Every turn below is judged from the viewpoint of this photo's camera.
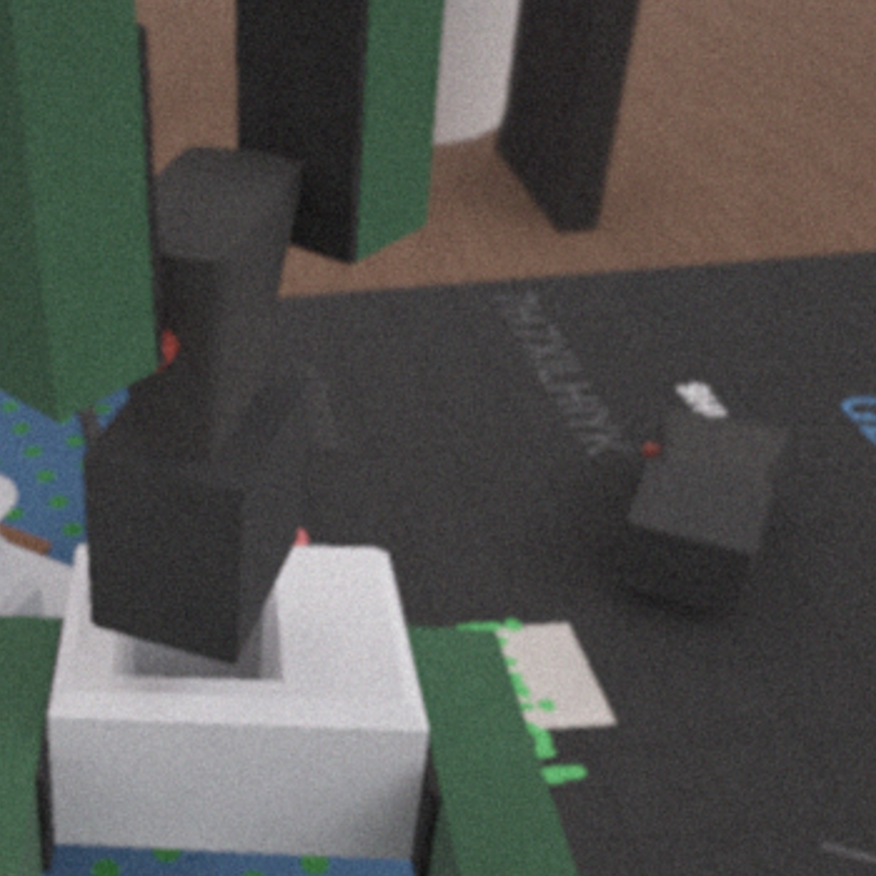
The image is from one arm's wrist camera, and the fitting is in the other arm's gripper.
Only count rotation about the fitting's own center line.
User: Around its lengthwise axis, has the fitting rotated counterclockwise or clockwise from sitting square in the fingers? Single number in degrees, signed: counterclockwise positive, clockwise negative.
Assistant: 24.3
